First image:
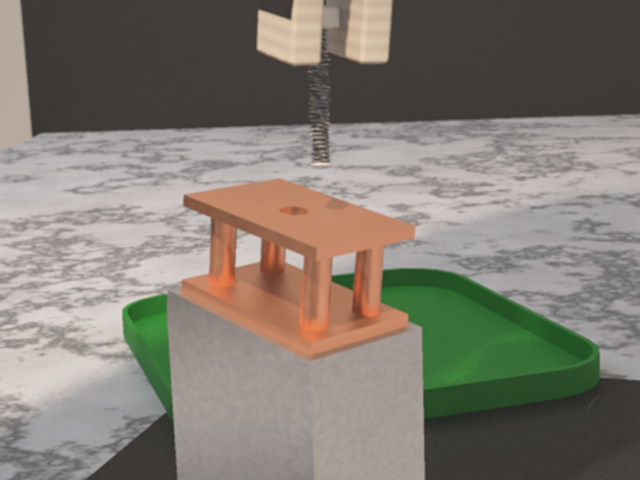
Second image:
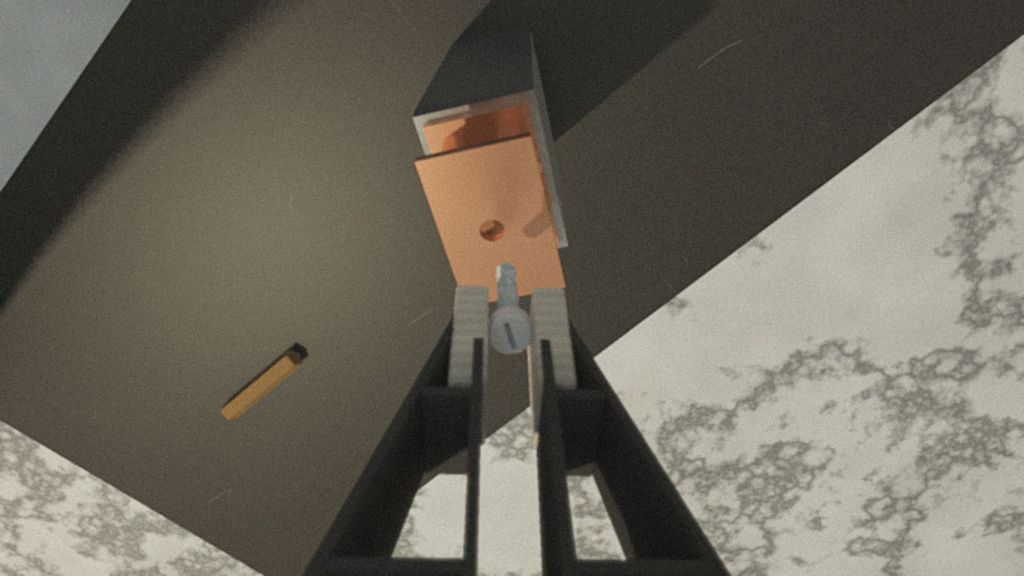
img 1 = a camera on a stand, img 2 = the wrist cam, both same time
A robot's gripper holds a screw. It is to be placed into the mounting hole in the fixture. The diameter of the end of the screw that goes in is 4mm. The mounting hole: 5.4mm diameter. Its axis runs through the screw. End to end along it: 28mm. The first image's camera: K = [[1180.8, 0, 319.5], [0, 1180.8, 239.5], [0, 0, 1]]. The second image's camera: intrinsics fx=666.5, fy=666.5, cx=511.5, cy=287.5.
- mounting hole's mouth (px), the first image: [294, 210]
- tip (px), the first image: [321, 164]
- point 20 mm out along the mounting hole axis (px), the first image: [300, 102]
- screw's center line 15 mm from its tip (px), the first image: [319, 79]
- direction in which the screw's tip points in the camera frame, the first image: [0.02, 0.99, 0.12]
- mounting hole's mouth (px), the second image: [492, 230]
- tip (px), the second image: [505, 270]
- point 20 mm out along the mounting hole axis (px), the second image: [491, 286]
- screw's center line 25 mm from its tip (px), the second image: [509, 328]
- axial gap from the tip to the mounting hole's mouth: 9.3 mm
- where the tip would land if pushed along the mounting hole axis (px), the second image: [505, 245]
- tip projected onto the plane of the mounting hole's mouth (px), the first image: [318, 215]
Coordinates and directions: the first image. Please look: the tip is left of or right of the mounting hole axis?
right
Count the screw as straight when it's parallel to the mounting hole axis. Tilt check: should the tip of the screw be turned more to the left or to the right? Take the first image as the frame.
left
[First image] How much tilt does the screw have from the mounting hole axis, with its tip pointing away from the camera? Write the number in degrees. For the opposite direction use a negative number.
-11
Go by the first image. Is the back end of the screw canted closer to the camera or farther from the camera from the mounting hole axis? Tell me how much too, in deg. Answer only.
farther, 11°
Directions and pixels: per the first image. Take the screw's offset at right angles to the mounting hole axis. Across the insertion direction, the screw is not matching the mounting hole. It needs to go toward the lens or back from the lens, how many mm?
Back from the lens, 1.9 mm.
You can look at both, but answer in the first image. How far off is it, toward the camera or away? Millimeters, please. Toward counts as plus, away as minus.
+1.9 mm
